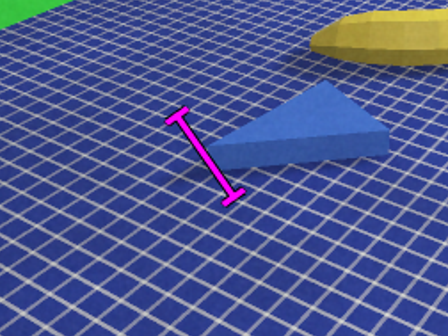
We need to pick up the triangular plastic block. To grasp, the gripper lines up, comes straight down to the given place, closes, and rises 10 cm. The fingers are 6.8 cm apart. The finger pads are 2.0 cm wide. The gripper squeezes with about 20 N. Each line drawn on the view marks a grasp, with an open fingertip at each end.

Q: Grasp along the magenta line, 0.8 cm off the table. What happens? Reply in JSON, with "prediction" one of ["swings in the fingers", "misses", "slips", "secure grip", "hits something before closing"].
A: {"prediction": "secure grip"}
